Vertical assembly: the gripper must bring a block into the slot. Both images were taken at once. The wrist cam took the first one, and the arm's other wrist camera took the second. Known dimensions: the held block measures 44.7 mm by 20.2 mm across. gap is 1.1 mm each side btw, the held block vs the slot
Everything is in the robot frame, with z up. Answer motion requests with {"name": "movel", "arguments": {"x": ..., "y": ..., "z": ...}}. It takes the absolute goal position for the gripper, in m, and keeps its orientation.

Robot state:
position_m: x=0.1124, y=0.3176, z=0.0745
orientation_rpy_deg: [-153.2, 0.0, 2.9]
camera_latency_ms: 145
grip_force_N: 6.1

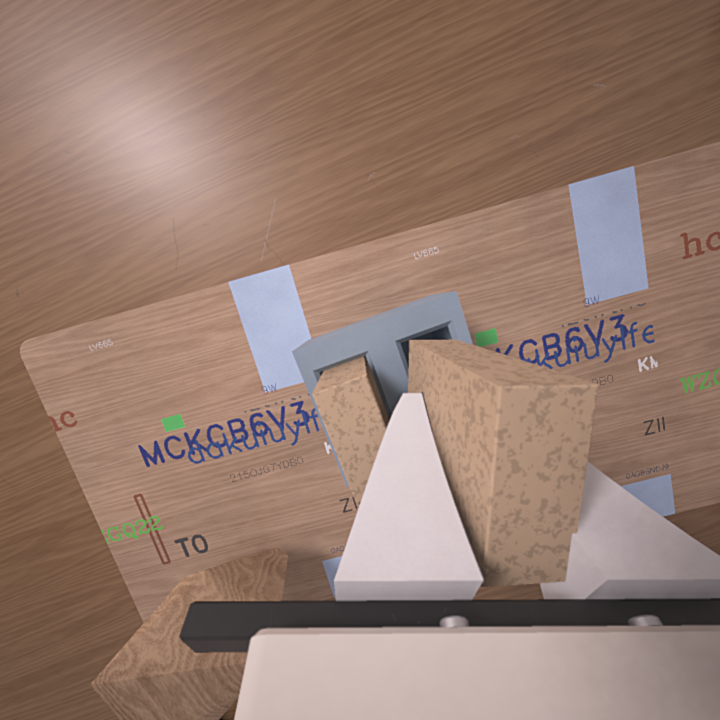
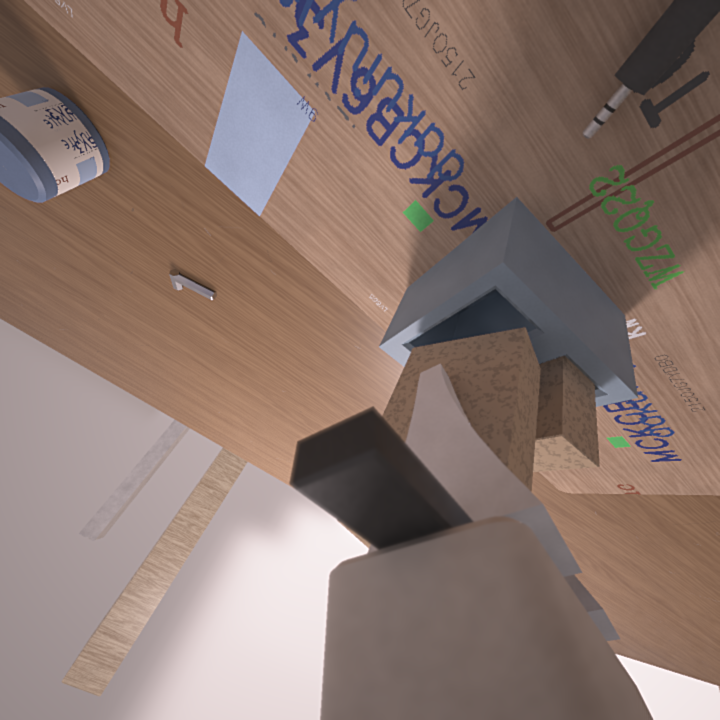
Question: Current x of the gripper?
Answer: 0.1124
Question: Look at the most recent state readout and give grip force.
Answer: 6.1 N
